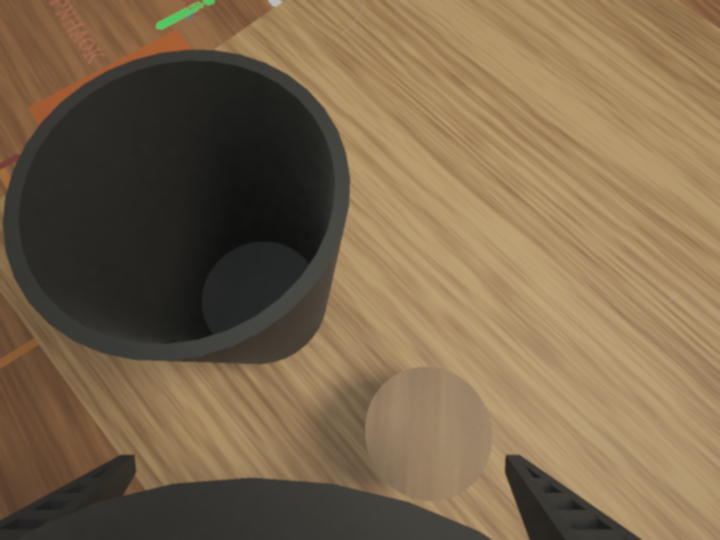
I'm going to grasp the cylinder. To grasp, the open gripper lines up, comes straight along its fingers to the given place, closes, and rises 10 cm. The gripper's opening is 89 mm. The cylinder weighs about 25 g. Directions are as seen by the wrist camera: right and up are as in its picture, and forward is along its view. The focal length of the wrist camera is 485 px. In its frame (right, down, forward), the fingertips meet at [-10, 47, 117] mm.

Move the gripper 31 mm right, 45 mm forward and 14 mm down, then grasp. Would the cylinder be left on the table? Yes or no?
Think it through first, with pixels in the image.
Open fingertips: [290, 452] and [558, 452]
Their height above the table: 25 mm
Way in: clear.
The fingers overlap it by 9 mm from their tips.
Width at the pads: 39 mm
Once gripped, the pads press on it about 10° from head-on.
Weight: about 25 g
Center of mass: [422, 431]
The pads can hold that.
Answer: No
